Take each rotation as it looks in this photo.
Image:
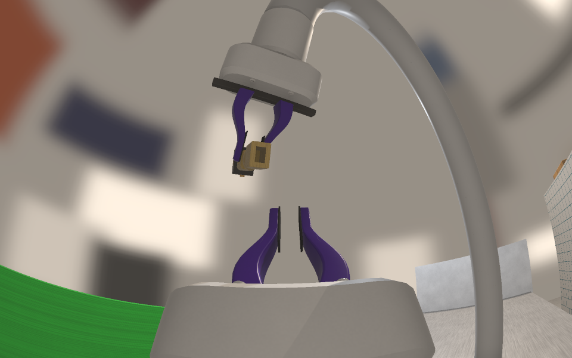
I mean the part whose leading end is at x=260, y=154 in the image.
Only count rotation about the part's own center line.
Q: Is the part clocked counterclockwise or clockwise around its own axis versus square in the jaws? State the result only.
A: counterclockwise
